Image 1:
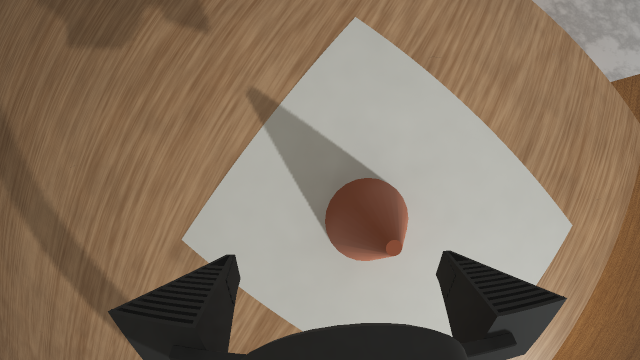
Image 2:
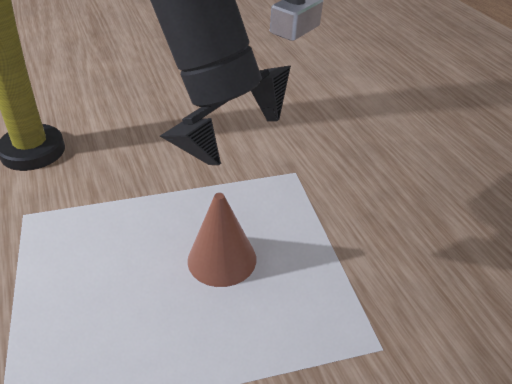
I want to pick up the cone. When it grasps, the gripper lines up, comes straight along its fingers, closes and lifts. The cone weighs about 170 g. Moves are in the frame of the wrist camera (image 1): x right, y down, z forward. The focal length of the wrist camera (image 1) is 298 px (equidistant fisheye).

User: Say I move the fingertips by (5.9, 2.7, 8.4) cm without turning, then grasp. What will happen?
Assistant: The fingers miss it, and close on air.

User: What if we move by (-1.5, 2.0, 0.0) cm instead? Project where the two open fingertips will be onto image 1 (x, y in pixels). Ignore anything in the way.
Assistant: (210, 305) and (406, 305)

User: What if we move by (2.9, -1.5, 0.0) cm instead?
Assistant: (301, 236) and (492, 228)
